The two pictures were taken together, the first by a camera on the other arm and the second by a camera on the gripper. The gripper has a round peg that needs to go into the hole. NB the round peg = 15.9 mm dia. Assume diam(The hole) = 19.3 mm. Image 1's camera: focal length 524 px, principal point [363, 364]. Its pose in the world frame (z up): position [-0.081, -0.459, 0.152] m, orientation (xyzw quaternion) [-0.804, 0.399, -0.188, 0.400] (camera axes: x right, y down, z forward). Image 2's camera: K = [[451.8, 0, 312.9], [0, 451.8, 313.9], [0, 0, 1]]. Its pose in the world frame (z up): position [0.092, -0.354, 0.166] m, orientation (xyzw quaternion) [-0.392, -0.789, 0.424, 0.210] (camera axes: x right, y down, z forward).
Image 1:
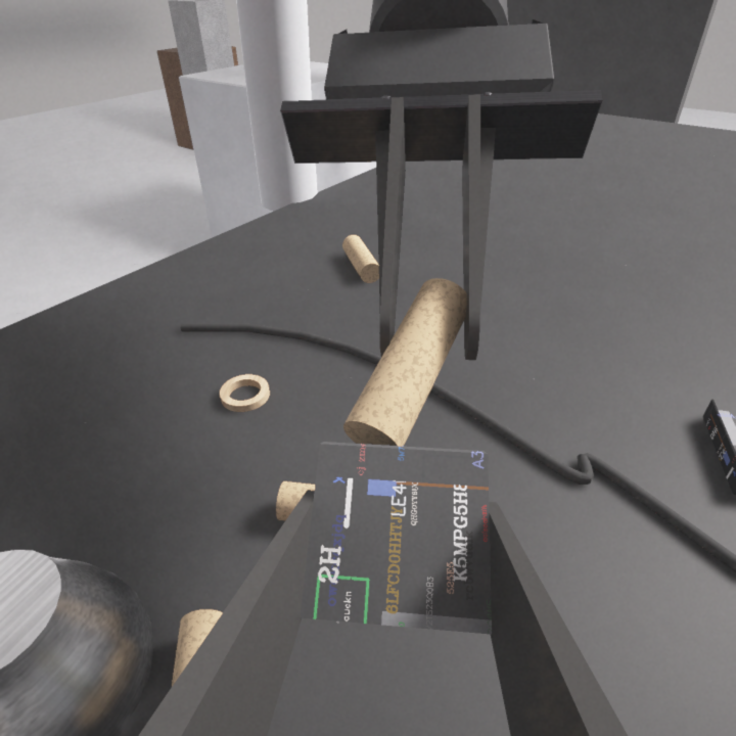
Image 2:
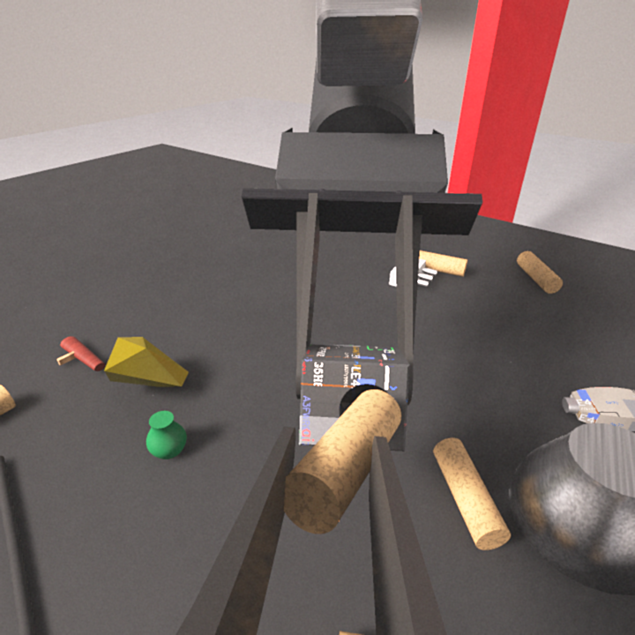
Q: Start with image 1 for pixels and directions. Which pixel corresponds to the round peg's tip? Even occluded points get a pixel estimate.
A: [371, 439]
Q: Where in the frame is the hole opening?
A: [383, 462]
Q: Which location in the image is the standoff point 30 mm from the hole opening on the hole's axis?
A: [389, 354]
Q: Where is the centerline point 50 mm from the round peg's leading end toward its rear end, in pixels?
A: [443, 302]
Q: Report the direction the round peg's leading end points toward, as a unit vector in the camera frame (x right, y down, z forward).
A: [-0.44, 0.76, -0.49]
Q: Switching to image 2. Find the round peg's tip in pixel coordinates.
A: [377, 412]
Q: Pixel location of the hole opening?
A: [366, 411]
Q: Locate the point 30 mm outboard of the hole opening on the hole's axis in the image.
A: [371, 443]
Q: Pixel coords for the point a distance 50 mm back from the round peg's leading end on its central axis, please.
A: [311, 499]
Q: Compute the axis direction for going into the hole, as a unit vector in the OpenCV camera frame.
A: [0.08, -0.09, 0.99]
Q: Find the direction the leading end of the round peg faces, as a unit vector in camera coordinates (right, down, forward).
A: [0.44, -0.23, 0.87]
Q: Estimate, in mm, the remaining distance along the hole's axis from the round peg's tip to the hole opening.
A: 5 mm
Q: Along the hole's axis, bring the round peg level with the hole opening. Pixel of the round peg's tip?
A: [376, 407]
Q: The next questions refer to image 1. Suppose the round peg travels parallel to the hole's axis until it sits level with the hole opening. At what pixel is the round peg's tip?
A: [369, 460]
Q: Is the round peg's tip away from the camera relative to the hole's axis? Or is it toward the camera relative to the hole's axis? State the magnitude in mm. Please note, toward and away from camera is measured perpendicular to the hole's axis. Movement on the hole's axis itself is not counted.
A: toward, 1 mm
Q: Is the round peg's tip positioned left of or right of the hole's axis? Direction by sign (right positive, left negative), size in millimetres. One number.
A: -3
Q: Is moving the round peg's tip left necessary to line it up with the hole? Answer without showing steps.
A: no
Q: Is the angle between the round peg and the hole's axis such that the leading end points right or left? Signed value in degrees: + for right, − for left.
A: -21.7
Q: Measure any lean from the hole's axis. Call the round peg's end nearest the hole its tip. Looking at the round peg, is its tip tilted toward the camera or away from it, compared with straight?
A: toward
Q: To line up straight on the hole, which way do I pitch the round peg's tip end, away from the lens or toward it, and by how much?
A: Away from the lens, 8.5°
